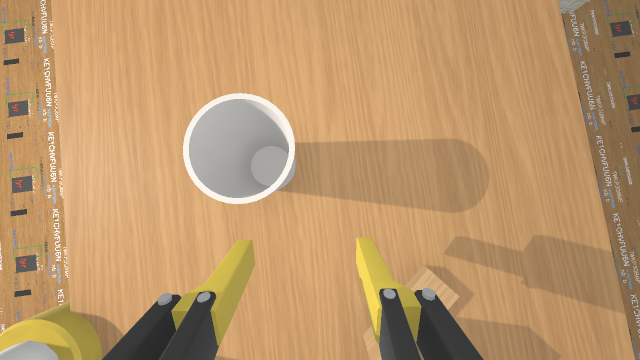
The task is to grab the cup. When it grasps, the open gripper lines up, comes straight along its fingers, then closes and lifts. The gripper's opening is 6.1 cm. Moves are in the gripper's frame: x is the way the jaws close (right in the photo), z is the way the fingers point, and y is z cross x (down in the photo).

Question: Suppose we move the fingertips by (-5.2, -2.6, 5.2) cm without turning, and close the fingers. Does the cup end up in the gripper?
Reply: No.

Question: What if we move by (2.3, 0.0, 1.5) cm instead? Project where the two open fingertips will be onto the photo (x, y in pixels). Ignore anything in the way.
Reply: (295, 238) and (388, 236)

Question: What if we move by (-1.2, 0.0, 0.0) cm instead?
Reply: (233, 252) and (336, 250)

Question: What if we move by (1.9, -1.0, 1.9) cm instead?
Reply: (288, 222) and (380, 220)

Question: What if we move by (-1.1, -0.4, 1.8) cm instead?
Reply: (245, 231) and (336, 229)
